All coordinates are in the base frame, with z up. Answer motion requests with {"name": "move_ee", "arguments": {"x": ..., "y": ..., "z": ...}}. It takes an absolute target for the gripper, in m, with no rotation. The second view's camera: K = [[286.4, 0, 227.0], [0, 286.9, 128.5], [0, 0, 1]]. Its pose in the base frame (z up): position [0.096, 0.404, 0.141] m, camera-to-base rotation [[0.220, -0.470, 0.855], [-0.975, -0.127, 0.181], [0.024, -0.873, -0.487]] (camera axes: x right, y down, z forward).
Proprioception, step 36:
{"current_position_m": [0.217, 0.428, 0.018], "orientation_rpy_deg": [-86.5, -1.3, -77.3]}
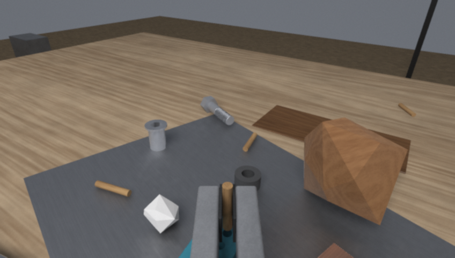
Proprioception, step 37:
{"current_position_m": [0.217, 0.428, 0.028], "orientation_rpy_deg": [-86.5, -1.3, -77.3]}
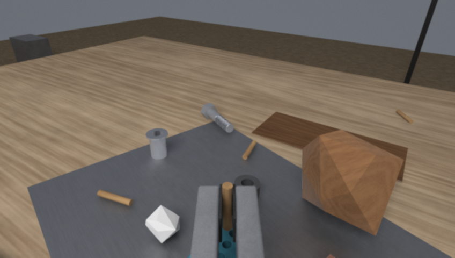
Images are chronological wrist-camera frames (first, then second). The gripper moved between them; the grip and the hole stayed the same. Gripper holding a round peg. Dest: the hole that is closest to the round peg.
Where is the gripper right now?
[0.217, 0.428, 0.028]
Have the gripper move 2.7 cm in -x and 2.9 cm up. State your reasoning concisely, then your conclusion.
Now at [0.217, 0.428, 0.028]
Move by [-0.027, 0.000, 0.029]
x: 0.217 - 0.027 = 0.190
y: 0.428 + 0.000 = 0.428
z: 0.028 + 0.029 = 0.057
Final answer: {"name": "move_ee", "arguments": {"x": 0.190, "y": 0.428, "z": 0.057}}
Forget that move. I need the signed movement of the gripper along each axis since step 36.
[0.000, 0.000, 0.010]
